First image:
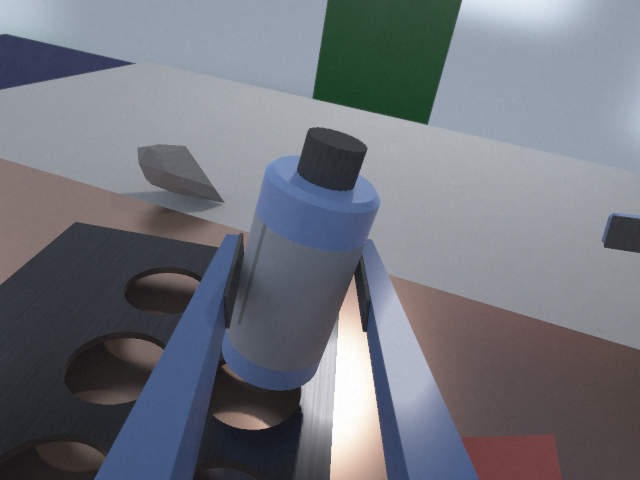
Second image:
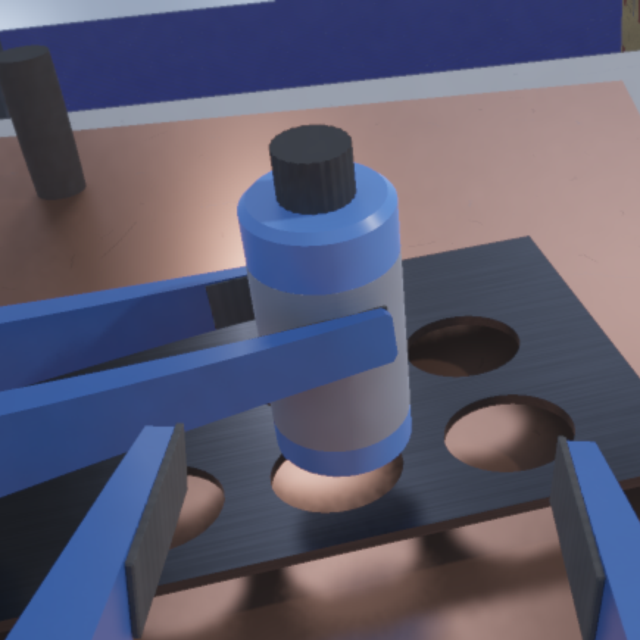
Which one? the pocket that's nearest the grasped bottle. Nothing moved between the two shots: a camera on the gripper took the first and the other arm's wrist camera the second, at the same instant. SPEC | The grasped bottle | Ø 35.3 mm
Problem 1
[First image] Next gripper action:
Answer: Tilt the grasped bottle's top 6.8° left, pivoting on its leading end. Move the grasped bottle 4.7 mm left and 2.8 mm to the near side. Then slide it straight in.
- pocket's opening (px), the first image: [252, 387]
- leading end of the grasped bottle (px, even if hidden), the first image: [269, 356]
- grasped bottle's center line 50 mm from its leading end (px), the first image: [306, 239]
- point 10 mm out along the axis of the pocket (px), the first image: [254, 367]
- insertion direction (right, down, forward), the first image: [-0.16, 0.86, 0.48]
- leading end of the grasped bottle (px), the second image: [344, 435]
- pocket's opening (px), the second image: [336, 468]
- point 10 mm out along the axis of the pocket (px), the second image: [332, 439]
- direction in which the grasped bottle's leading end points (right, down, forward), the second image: [0.04, 0.73, 0.68]
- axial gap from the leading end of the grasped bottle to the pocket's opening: 13.7 mm
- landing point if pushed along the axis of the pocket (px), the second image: [351, 475]
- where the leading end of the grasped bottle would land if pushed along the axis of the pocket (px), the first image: [265, 383]
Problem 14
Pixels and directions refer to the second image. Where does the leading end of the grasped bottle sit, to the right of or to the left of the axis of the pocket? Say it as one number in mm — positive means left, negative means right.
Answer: -3.5
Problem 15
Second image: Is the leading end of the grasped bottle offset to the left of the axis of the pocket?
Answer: no
